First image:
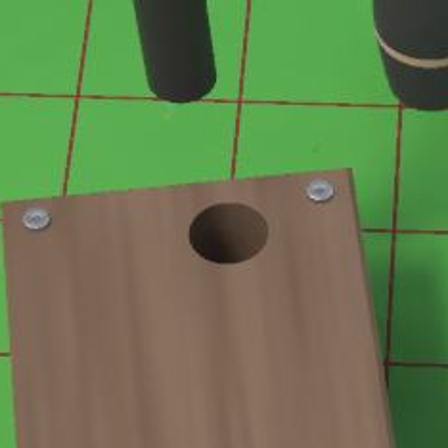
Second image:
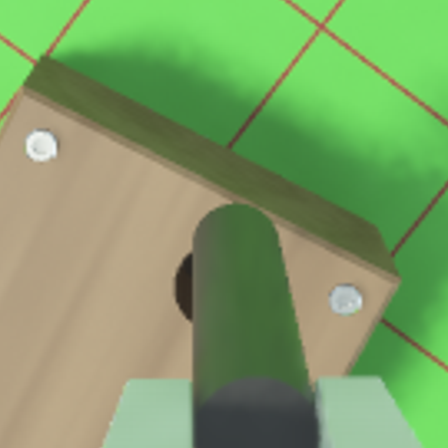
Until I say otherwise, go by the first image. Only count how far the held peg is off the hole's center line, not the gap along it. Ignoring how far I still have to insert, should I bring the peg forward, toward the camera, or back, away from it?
I should bring it forward.
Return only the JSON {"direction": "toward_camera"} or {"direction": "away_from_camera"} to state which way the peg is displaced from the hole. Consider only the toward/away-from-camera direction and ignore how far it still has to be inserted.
{"direction": "away_from_camera"}
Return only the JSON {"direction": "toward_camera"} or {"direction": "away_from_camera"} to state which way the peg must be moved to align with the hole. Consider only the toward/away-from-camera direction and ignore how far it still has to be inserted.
{"direction": "toward_camera"}
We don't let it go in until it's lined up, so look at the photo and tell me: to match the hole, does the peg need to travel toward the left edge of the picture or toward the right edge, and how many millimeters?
Toward the right edge, 3.3 mm
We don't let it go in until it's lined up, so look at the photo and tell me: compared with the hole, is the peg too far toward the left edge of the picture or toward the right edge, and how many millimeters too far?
Toward the left edge, 3.3 mm
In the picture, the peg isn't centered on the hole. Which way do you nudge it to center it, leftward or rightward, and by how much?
Rightward, 3.3 mm
